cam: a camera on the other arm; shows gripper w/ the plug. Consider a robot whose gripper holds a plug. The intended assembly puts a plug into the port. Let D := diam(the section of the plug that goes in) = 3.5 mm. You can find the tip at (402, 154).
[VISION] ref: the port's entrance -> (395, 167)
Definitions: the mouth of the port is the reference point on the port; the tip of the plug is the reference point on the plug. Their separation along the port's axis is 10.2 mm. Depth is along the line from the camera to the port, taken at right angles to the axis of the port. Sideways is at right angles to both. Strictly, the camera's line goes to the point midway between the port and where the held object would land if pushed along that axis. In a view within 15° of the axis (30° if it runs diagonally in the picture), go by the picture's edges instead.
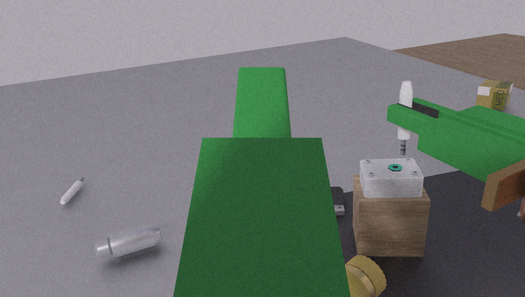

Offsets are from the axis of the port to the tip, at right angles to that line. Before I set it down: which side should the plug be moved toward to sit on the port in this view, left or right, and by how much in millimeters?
Left, 4.5 millimeters
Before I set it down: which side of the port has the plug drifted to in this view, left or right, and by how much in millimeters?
Right, 4.5 millimeters
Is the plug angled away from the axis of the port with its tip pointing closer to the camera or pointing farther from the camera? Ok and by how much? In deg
closer, 2°
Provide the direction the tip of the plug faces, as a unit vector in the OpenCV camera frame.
[0.11, 0.91, 0.40]
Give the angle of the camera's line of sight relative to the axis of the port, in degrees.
61°
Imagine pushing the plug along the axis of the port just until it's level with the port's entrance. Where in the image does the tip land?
(401, 166)
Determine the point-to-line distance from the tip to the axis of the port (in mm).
4.7 mm
